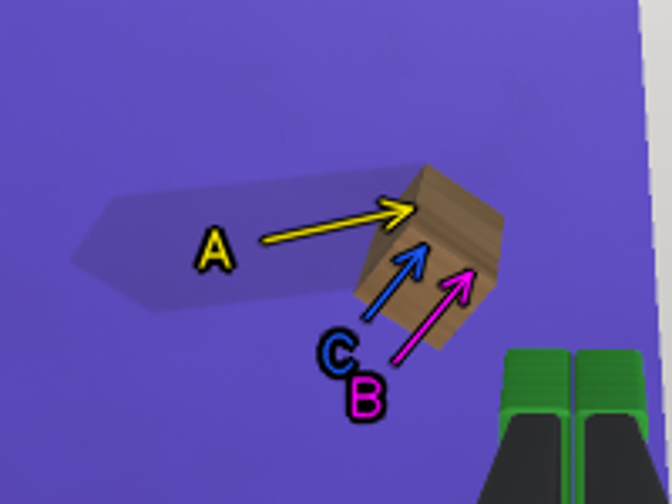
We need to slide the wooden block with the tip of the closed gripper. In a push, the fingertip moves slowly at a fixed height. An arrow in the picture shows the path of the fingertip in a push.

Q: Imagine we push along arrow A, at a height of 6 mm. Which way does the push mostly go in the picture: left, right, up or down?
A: right

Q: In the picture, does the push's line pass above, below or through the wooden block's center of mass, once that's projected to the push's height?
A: Above it

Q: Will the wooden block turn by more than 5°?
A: Yes.
